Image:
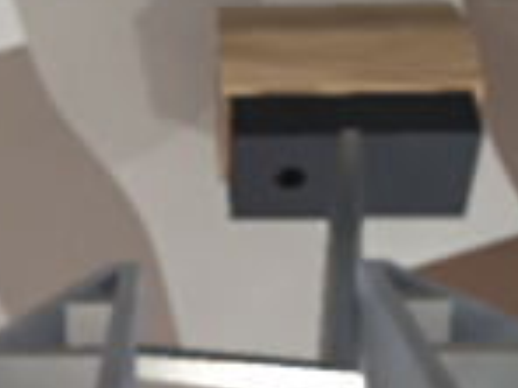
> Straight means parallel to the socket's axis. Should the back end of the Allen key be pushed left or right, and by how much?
Right, 5.0°
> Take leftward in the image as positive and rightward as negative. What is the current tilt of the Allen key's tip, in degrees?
-5.0°
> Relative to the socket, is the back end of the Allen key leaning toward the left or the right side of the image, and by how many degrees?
Toward the left side, 5.0 degrees
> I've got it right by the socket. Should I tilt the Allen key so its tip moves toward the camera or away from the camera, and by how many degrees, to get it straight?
Tip toward the camera, 21.0°
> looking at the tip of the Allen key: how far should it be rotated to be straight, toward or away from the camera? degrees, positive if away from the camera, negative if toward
-21.0°
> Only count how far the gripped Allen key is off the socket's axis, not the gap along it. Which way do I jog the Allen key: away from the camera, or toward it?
away
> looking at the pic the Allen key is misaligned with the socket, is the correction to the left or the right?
to the left
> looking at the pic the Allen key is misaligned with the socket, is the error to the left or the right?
to the right
